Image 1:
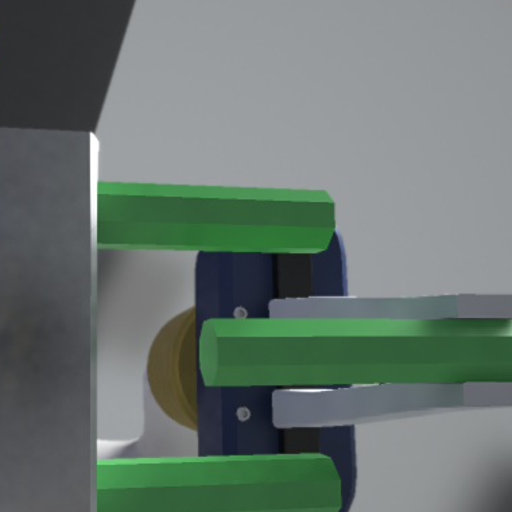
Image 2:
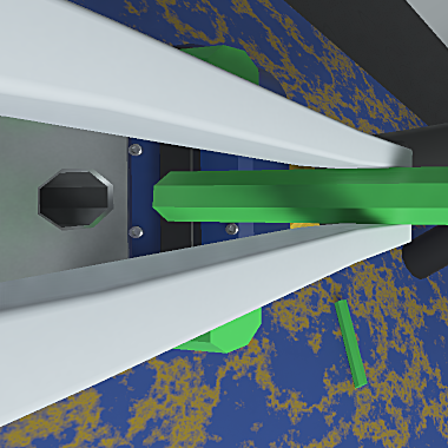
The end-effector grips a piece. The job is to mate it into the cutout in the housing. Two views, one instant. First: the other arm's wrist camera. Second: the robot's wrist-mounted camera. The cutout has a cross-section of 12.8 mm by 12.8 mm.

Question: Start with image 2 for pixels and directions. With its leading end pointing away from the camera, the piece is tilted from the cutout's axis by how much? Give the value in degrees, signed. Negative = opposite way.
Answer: 0.2

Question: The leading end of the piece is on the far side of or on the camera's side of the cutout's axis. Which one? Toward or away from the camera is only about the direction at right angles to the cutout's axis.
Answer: Far side

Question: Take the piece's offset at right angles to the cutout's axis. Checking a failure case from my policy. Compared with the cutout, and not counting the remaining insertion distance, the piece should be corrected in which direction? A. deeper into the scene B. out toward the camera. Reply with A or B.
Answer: B
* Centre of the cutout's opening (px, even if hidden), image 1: (93, 353)
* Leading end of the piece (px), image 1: (207, 352)
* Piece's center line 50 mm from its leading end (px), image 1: (462, 351)
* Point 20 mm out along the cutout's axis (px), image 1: (197, 352)
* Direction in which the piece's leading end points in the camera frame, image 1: [-0.99, 0.00, -0.14]
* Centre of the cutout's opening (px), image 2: (78, 198)
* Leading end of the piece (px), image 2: (179, 196)
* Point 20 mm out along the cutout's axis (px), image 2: (143, 198)
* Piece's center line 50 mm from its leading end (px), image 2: (359, 195)
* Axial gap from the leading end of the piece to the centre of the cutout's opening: 19.9 mm
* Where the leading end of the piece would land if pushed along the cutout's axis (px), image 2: (117, 196)
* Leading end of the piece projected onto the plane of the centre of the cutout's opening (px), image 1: (96, 353)
